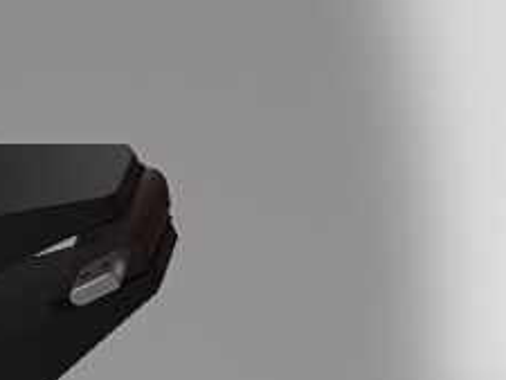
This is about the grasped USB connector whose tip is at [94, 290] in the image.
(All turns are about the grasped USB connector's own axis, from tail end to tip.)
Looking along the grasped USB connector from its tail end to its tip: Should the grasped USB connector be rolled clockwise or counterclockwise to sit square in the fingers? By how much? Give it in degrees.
7° counterclockwise
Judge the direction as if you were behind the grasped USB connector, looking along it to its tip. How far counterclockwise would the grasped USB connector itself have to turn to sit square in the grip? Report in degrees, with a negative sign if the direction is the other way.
7
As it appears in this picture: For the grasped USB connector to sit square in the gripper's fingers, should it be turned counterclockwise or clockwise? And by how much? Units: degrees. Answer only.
7° clockwise
